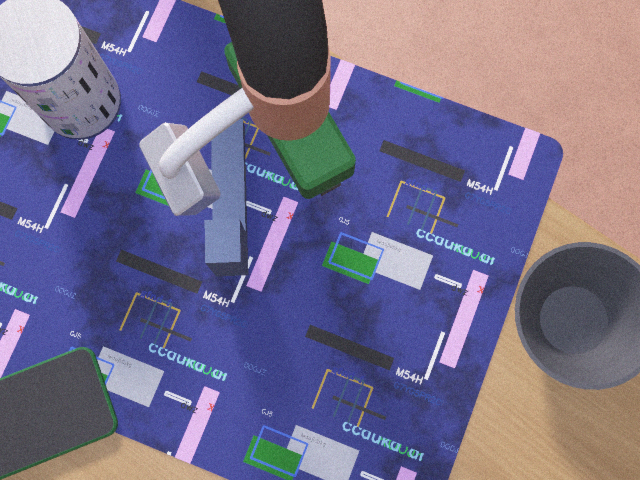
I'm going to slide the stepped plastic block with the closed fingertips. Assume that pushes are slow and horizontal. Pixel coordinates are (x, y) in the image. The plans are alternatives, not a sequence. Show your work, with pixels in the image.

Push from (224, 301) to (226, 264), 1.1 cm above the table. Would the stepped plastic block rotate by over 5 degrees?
Center of mass: (228, 216)
Looking along the push, its line passes 0.1 cm left of the center of mass.
That leaves almost no lever to turn it.
Answer: No.

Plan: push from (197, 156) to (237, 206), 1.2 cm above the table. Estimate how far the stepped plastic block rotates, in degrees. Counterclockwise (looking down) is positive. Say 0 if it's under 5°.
Center of mass: (228, 216)
Looking along the push, its line passes 1.1 cm left of the center of mass.
Pushing on the left turns it clockwise.
Answer: -30

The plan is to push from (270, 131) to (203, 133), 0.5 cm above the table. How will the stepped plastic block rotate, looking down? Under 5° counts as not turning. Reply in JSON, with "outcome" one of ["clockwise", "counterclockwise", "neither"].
Center of mass: (228, 216)
Looking along the push, its line passes 7.3 cm right of the center of mass.
Pushing on the right turns it counterclockwise.
Answer: {"outcome": "counterclockwise"}
